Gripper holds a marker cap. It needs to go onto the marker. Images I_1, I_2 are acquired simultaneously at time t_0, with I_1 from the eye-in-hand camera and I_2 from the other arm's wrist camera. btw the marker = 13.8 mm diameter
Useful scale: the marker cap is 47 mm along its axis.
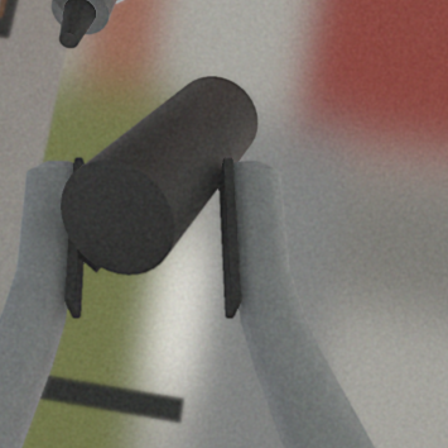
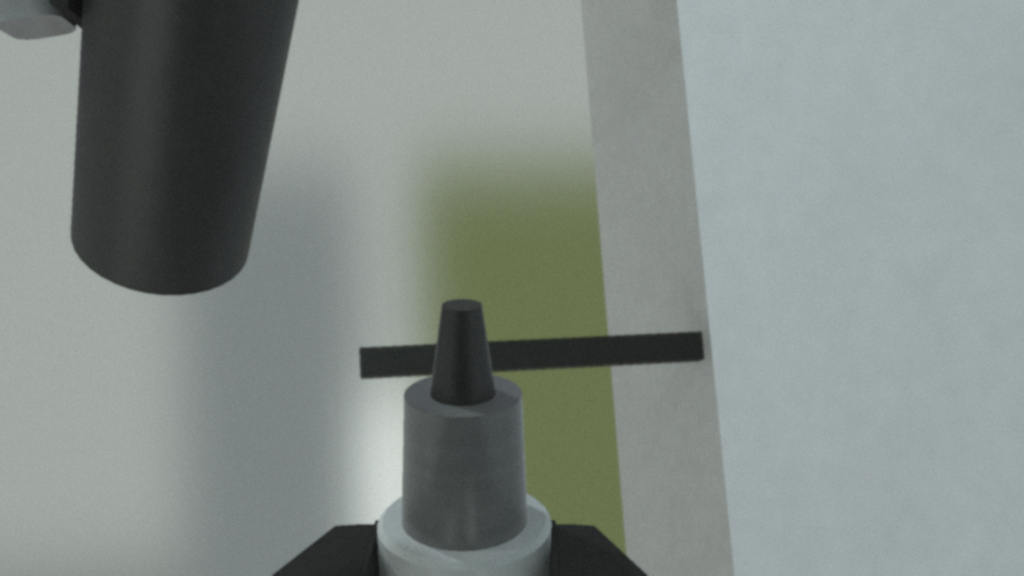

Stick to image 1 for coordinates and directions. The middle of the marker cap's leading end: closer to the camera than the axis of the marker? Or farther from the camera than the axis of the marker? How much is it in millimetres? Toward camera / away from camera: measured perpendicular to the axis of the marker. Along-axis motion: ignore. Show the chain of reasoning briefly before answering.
Image 1: leading end at (215, 118), marker at (68, 40)
Image 2: leading end at (162, 241), marker at (461, 304)
Let g be the gap along the axis, d the offset away from image 1's camera, and s the offset to the right in image 1
s ≈ 32.3 mm
In image 1 it looks 3.5 mm out along the axis: 0.67 g + 0.73 d - 0.13 s = 3.5
In image 2 it looks 7.2 mm out along the axis: 0.96 g + 0.29 d + 0.02 s = 7.2
Solving: g = 5.0 mm, d = 5.9 mm
Answer: Farther, 5.9 mm

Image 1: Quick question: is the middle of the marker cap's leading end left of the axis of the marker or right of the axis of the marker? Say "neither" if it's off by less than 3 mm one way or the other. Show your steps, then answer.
Leading end at (215, 118), marker at (68, 40)
Gap along the axis ≈ 5.1 mm
Pushed straight on, it lands at (217, 101)
Its miss has a component of 159.3 px right
Scale that way ≈ 4.93 px/mm
Offset = 159.3 / 4.93 = 32.3 mm
Answer: Right

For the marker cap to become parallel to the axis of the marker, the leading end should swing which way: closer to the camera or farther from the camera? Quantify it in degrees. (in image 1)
Closer, 22°

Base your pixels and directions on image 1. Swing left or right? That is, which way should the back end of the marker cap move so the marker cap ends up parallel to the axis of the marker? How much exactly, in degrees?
Right, 19°

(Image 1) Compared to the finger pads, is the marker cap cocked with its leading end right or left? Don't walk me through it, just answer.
Right
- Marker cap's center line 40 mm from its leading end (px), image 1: (135, 199)
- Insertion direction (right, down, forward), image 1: [0.16, -0.71, 0.69]
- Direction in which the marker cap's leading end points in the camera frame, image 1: [0.38, -0.31, 0.87]
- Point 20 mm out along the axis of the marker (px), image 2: (459, 105)
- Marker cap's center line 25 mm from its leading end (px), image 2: (189, 29)
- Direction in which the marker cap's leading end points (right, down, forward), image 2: [-0.32, 0.74, 0.60]
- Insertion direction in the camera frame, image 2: [0.00, 0.96, 0.29]
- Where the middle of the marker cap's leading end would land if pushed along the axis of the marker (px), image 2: (167, 286)
